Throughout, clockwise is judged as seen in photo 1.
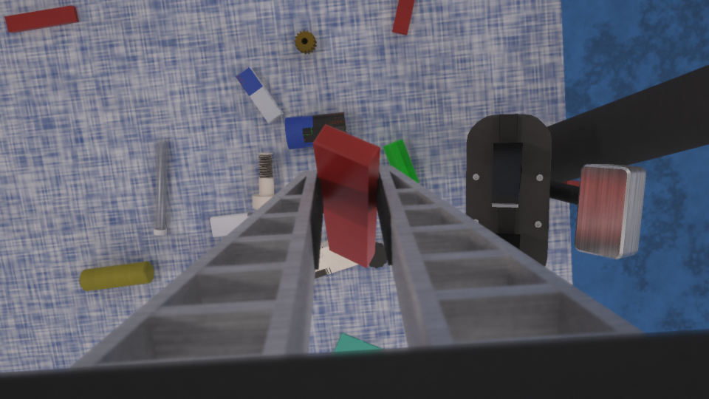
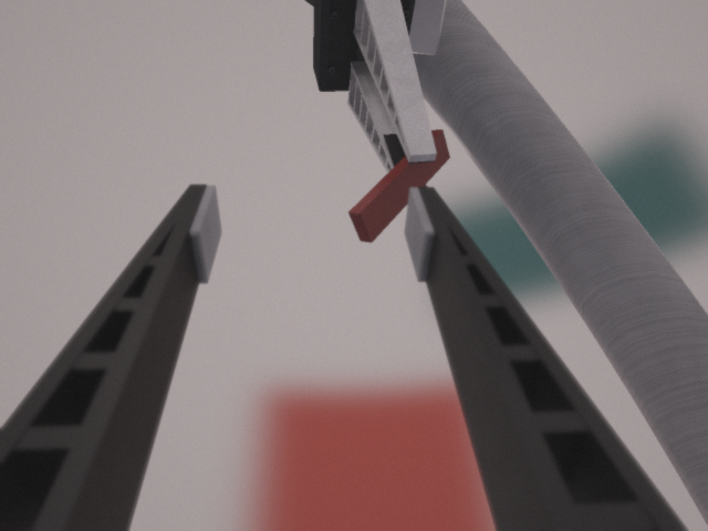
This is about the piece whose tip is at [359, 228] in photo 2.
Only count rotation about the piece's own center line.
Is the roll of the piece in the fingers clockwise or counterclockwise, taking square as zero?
clockwise

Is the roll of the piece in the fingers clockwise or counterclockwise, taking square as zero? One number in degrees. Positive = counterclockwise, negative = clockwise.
-31
